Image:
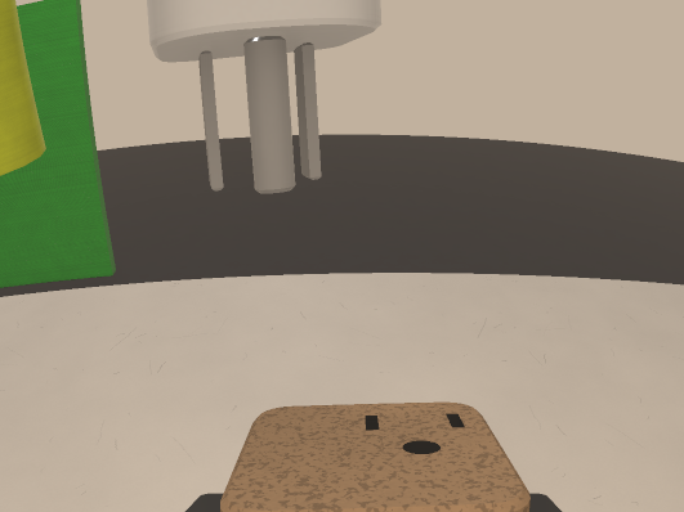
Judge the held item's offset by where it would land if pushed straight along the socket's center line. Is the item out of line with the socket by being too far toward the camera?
Yes
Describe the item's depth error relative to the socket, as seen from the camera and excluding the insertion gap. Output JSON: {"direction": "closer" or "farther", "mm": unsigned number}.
{"direction": "closer", "mm": 4.4}
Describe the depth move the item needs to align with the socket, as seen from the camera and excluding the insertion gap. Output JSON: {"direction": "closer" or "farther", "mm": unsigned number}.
{"direction": "farther", "mm": 4.4}
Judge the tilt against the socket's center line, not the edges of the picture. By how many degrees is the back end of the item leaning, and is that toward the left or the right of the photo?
2°, toward the left.
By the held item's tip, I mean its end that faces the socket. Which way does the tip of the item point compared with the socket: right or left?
Right
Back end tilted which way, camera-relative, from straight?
Toward the camera.
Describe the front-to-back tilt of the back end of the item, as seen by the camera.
Leaning toward the camera
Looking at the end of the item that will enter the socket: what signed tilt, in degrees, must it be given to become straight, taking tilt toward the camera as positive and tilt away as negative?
9°
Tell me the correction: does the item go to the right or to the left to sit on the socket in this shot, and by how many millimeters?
To the right, 19.0 millimeters
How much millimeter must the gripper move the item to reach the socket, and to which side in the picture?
19.0 mm to the right
